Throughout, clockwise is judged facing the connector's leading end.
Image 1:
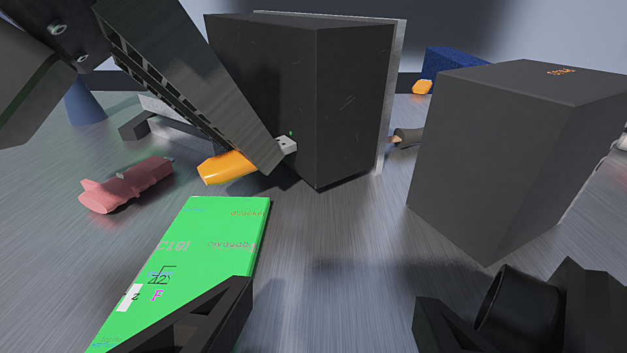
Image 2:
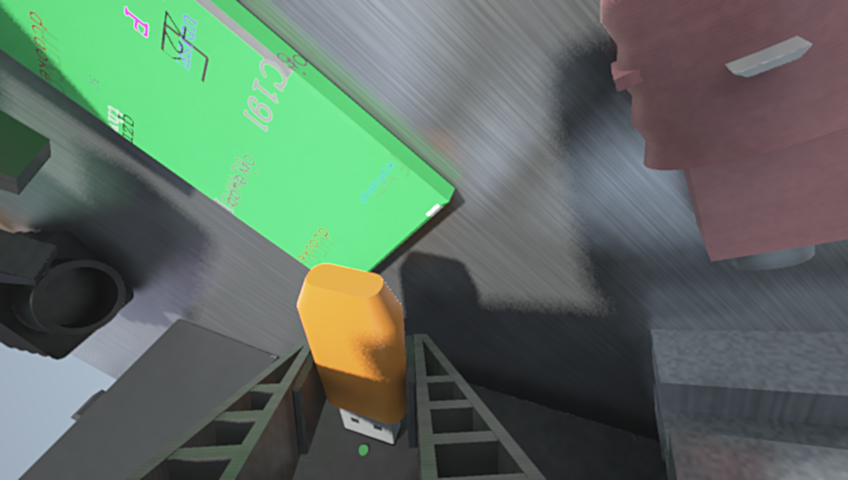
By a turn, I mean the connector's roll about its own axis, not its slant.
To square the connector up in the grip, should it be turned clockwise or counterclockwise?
clockwise
